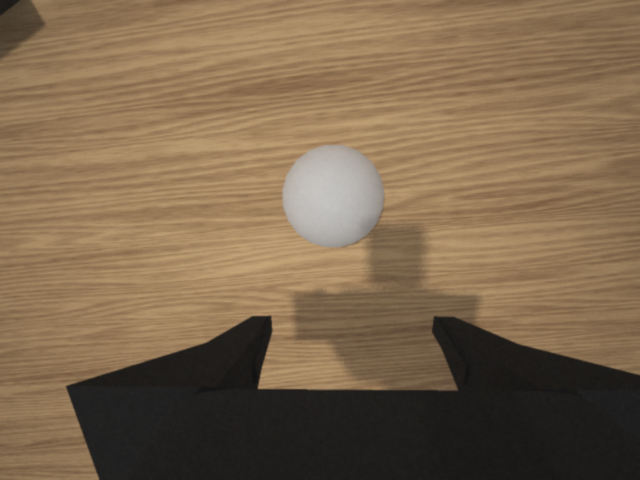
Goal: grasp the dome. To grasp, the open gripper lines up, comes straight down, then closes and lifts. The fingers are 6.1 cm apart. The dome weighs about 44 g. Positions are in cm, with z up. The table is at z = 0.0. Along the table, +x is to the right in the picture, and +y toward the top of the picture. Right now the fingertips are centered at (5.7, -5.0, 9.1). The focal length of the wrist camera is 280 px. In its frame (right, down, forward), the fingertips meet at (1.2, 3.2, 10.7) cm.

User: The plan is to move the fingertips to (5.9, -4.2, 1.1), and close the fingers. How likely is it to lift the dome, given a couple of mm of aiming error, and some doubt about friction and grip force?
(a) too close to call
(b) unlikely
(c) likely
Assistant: b

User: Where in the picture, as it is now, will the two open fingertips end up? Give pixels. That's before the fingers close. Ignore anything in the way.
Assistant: (296, 240) and (391, 240)

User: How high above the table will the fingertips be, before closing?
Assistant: 1.1 cm
